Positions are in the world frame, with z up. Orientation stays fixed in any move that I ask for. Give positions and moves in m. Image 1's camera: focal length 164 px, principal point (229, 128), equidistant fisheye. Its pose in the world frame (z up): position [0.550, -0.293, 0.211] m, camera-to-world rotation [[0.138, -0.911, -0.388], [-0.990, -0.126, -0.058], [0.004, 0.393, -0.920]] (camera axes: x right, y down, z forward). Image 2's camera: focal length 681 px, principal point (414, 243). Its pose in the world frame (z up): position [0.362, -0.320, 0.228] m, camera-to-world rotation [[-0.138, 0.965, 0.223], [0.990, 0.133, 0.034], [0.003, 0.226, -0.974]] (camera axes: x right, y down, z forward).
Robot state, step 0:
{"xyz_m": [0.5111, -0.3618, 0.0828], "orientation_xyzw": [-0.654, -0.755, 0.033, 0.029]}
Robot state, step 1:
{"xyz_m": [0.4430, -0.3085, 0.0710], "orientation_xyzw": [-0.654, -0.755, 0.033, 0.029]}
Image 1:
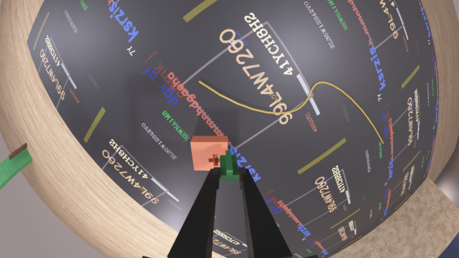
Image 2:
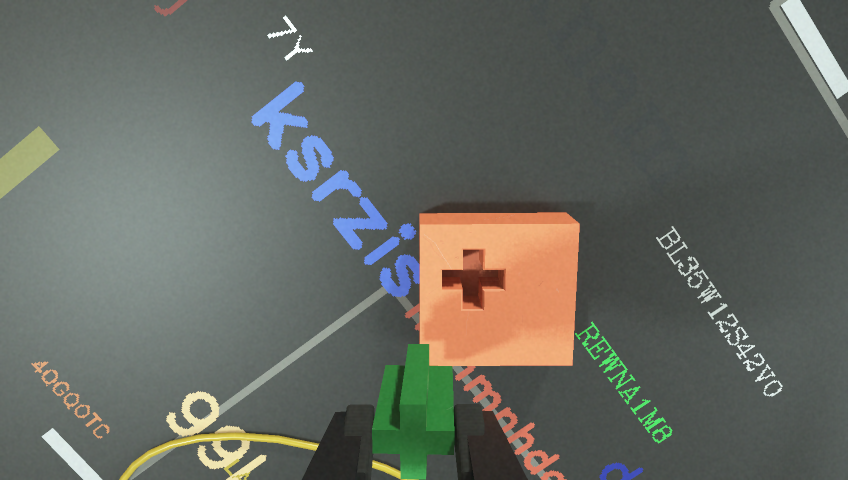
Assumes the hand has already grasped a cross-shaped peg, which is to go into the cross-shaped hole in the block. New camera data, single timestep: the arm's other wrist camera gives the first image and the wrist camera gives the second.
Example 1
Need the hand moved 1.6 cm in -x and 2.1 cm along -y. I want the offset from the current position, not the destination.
[-0.0160, -0.0210, 0.0000]
